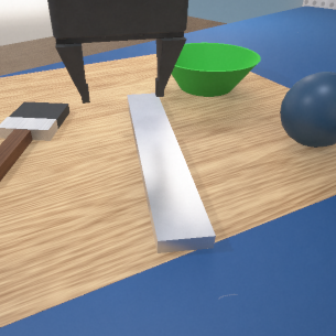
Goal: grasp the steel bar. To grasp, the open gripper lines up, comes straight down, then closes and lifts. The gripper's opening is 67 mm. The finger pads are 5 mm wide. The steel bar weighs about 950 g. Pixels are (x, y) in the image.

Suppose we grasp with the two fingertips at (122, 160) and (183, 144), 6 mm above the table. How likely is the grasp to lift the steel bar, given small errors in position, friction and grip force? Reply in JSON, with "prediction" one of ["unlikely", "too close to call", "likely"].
{"prediction": "too close to call"}
